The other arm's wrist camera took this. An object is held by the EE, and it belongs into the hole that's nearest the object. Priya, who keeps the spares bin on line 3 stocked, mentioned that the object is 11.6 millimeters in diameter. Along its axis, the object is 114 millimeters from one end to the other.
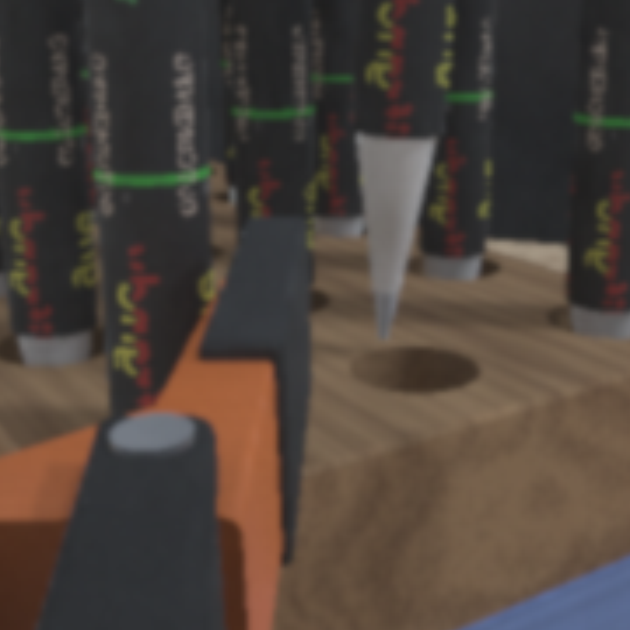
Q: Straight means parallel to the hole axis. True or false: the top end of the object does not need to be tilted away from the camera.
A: False

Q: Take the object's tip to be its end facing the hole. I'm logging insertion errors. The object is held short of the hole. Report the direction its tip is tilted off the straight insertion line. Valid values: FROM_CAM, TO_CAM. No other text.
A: FROM_CAM

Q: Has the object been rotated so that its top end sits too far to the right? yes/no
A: yes

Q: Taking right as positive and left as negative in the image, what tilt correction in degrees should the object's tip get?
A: 3°

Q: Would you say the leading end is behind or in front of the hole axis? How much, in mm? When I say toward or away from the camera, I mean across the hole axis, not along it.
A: Behind, 6 mm

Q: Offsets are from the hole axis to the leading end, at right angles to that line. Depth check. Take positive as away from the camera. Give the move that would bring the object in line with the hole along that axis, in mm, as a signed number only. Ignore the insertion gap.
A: -6

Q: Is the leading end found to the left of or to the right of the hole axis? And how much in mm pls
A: Left, 4 mm

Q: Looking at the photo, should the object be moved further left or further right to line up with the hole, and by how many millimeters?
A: Further right, 4 mm
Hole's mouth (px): (414, 368)
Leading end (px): (382, 338)
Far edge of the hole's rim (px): (414, 345)
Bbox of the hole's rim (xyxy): [349, 346, 480, 393]
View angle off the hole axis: 69 degrees
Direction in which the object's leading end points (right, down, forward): [-0.05, 0.95, 0.31]
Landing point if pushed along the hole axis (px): (382, 351)
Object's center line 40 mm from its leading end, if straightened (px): (385, 28)
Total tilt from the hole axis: 4 degrees
